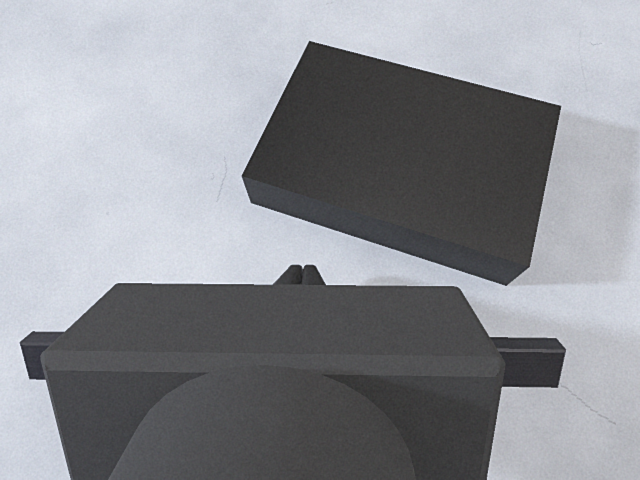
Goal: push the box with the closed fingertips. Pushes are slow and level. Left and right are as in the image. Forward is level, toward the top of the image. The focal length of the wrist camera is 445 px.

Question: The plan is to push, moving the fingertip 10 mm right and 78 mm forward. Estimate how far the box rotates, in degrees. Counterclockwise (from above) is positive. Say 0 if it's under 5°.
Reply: -42

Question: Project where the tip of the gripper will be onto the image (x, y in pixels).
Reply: [328, 97]

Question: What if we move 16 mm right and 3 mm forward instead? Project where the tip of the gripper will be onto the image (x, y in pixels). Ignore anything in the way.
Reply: [347, 266]
